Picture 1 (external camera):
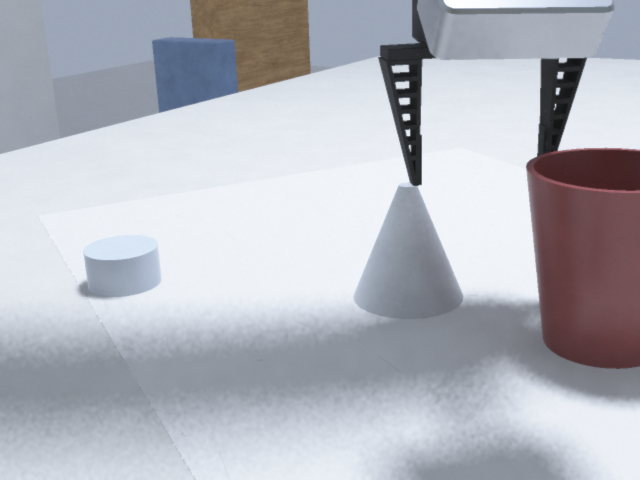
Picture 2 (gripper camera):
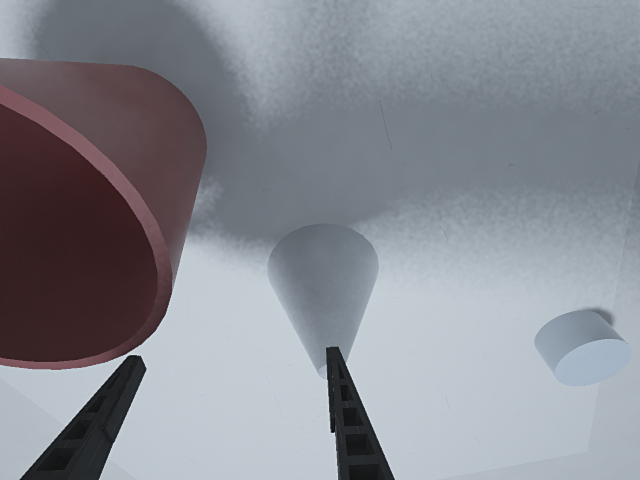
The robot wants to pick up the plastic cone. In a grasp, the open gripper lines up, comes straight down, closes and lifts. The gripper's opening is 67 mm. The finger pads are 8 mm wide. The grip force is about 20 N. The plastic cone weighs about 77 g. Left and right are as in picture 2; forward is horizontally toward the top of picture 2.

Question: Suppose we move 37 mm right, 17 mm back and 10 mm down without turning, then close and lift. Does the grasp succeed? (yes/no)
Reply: yes

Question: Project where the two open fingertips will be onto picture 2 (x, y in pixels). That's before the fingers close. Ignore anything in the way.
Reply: (253, 364) and (410, 357)

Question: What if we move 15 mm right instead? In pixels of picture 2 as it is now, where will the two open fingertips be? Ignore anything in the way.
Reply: (186, 360) and (366, 352)
